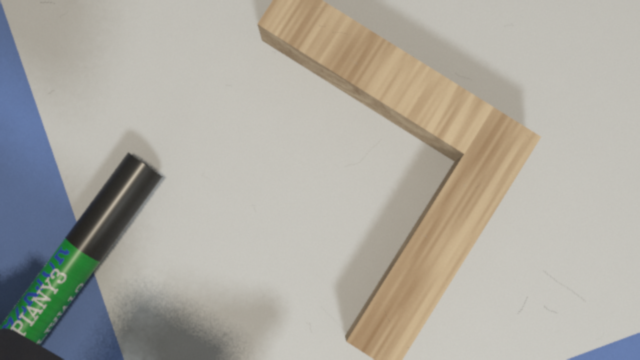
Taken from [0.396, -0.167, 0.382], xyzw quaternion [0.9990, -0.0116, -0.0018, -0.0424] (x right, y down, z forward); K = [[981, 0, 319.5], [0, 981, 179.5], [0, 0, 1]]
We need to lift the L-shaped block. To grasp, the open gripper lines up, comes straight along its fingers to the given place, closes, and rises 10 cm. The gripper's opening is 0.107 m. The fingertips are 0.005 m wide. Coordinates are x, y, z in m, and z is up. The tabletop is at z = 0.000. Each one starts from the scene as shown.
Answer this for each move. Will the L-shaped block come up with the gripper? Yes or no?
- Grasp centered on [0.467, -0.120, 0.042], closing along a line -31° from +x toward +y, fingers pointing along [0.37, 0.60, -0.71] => No
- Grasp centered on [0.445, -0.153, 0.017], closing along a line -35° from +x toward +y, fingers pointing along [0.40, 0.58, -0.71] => Yes
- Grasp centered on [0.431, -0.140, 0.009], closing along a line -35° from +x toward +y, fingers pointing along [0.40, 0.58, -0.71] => Yes
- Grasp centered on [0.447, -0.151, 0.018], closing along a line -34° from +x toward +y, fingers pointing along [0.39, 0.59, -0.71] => Yes
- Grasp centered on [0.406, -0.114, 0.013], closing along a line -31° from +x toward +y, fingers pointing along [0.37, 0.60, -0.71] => No
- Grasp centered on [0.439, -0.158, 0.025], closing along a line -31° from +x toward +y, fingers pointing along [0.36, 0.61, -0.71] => Yes
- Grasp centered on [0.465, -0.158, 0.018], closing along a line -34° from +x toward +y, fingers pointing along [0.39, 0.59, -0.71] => Yes
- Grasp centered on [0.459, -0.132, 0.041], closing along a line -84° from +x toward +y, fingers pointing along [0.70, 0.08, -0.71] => No
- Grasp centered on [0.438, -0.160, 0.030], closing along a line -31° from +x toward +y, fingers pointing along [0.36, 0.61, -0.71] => No
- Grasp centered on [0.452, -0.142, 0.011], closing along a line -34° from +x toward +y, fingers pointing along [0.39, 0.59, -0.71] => Yes
